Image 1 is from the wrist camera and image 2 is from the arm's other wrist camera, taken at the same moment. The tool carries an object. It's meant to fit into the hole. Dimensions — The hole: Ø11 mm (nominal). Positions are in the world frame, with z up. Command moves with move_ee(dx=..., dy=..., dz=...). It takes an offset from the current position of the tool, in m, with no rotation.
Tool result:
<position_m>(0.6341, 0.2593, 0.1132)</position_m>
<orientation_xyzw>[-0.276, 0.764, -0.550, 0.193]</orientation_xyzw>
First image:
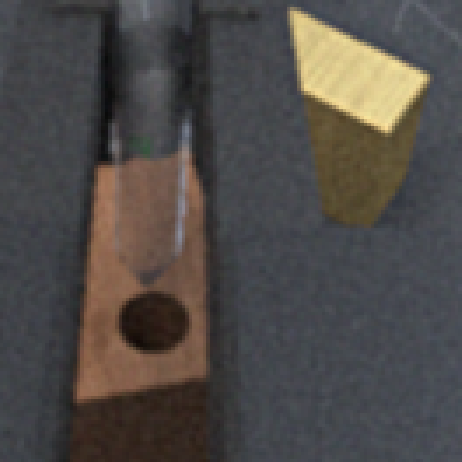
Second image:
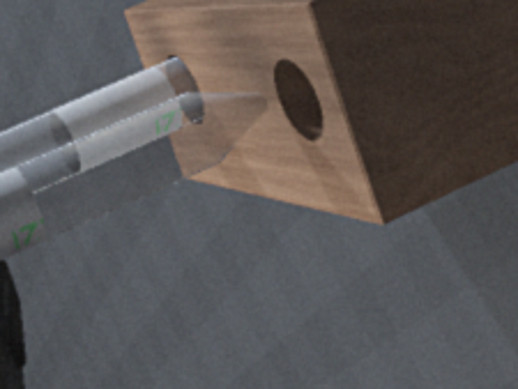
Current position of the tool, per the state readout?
(0.6341, 0.2593, 0.1132)
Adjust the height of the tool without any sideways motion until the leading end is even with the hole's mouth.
move_ee(dx=0.0000, dy=0.0000, dz=-0.0017)
